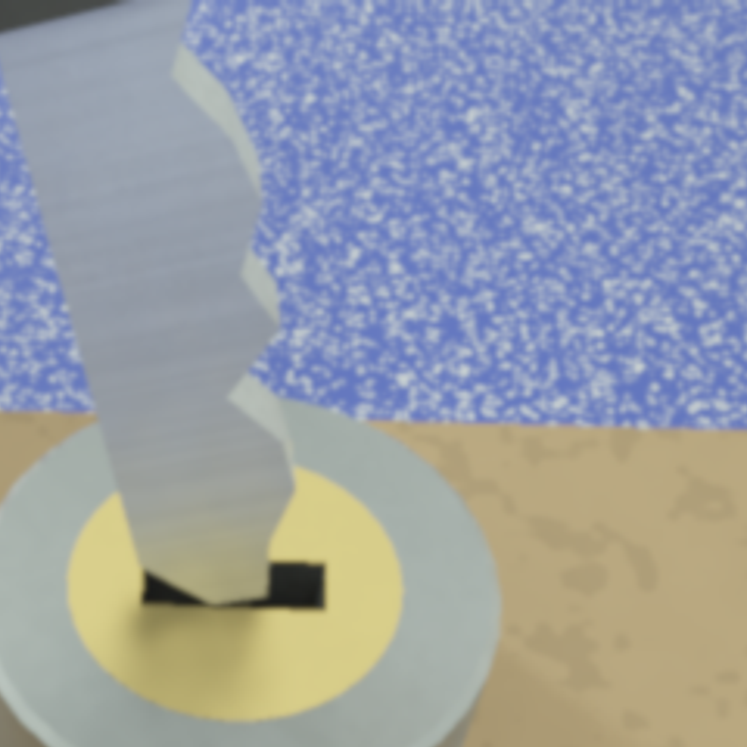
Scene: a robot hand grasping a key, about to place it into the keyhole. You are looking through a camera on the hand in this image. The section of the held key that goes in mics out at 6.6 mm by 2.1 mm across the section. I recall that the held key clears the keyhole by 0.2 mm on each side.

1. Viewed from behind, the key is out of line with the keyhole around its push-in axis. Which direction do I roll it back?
Clockwise
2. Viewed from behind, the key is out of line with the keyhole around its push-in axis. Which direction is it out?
Counterclockwise
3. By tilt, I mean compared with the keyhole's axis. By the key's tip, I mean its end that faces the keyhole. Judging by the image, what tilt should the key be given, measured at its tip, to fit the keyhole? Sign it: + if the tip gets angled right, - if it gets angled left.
-13°
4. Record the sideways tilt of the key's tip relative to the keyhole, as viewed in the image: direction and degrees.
Right, 13°
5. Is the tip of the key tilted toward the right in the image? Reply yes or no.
yes
